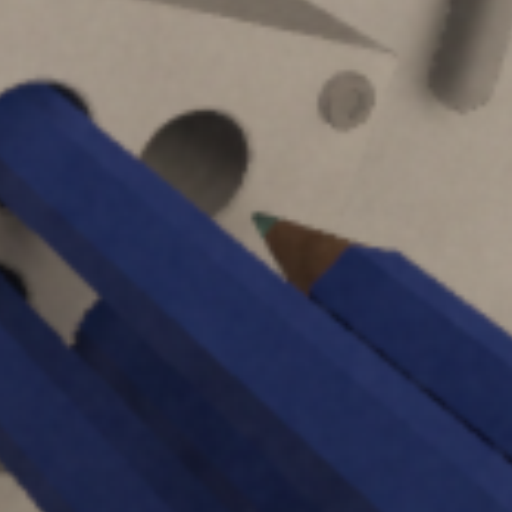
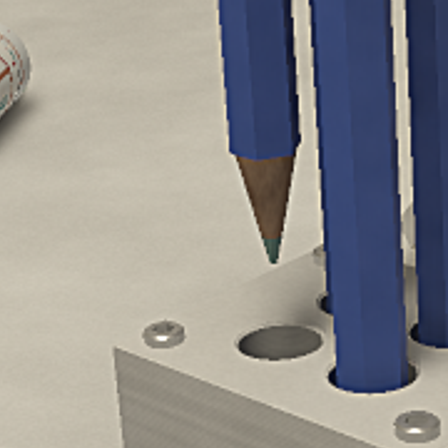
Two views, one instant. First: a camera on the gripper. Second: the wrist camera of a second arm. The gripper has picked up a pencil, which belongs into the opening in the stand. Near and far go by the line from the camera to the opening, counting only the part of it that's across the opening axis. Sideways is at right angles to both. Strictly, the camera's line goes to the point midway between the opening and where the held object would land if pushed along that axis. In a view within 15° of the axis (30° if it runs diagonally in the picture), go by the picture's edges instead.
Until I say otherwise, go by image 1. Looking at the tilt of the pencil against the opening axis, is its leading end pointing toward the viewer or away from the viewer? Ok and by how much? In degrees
0.0°
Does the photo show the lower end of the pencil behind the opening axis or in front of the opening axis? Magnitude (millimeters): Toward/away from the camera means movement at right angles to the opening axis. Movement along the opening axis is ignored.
0.4 mm in front
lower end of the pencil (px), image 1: (256,216)
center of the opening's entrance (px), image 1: (194,171)
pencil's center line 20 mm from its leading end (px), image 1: (371,307)
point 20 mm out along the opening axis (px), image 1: (298,253)
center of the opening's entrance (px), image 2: (280,340)
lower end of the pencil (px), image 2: (273,262)
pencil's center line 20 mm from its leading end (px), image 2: (264,131)
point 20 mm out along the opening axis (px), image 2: (271,213)
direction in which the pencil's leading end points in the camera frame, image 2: [0.10, 0.92, 0.37]
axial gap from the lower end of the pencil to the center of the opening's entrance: 12.5 mm
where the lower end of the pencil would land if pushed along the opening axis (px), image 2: (279,341)
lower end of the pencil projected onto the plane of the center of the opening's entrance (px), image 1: (193,167)
